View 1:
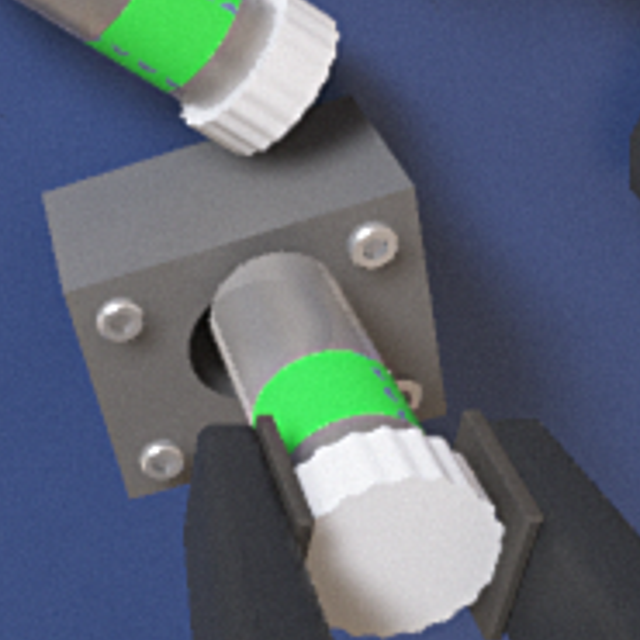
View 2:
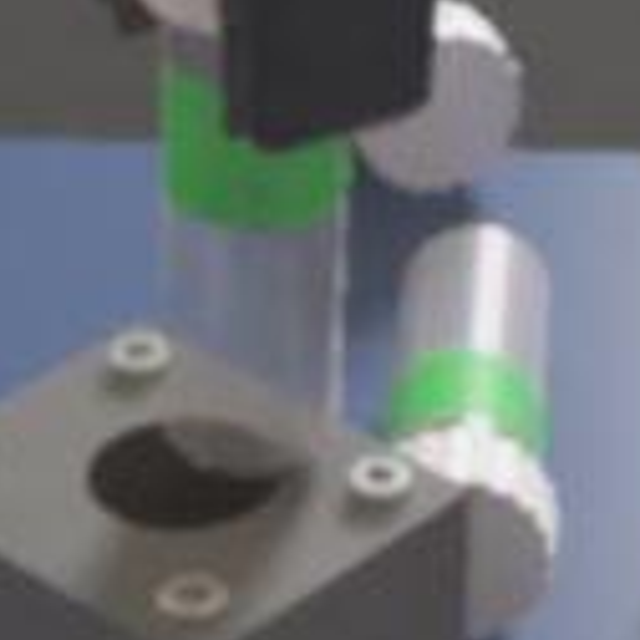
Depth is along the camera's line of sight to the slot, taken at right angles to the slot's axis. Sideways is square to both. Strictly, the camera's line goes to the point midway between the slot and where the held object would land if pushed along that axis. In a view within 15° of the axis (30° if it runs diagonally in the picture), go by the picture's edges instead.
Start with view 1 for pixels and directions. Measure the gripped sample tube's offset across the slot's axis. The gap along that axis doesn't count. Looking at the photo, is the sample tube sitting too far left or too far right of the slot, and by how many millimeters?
Too far right, 3.0 mm
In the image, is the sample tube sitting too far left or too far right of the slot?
Right
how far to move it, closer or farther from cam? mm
farther, 5.7 mm
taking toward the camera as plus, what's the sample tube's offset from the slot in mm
+5.7 mm
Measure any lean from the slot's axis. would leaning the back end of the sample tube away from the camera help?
yes
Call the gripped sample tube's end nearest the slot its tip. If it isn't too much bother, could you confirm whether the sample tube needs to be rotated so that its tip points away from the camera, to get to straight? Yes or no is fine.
No
